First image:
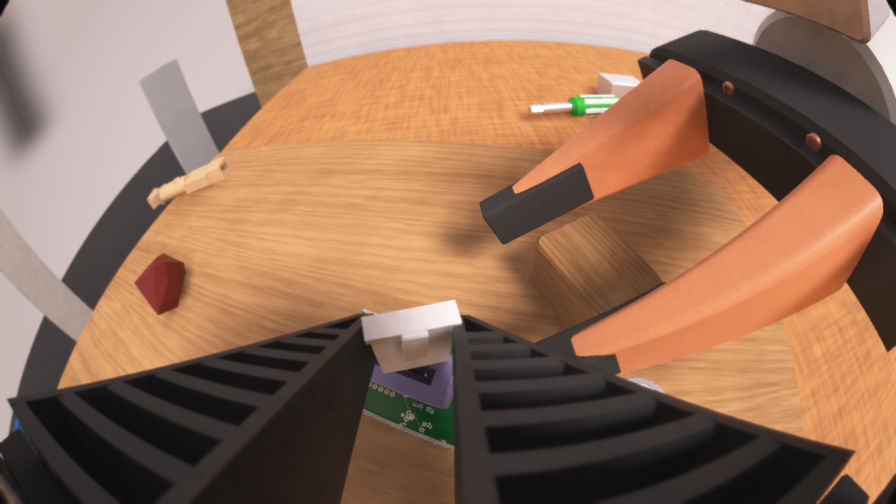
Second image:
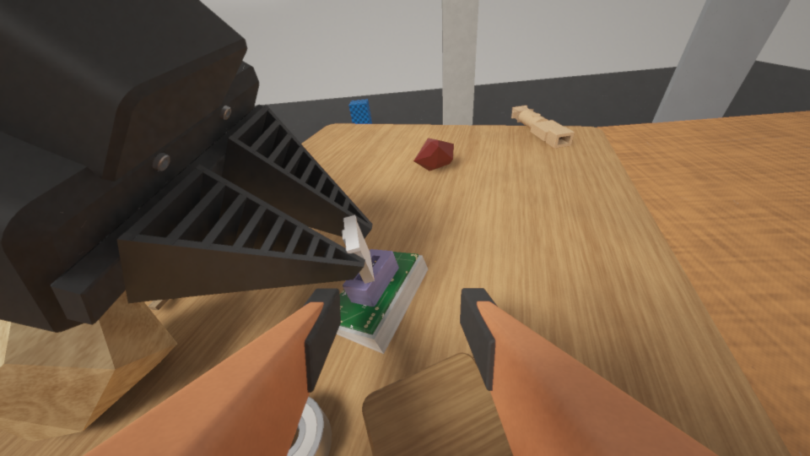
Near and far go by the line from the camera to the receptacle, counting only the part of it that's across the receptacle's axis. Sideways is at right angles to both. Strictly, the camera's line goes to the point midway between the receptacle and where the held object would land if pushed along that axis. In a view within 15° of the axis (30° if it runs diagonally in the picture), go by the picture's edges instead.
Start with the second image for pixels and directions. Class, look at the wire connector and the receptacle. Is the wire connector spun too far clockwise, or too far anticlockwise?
anticlockwise
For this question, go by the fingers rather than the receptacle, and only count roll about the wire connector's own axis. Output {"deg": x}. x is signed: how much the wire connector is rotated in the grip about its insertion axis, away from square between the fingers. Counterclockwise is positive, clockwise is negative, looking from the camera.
{"deg": 15}
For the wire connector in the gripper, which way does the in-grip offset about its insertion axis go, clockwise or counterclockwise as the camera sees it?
counterclockwise
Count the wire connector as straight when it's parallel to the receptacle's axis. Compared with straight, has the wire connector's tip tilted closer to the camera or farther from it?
Farther from the camera.
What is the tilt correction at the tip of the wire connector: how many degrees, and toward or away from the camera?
15° toward the camera
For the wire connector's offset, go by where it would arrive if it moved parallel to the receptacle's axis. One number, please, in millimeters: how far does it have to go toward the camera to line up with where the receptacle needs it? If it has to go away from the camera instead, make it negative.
-4 mm
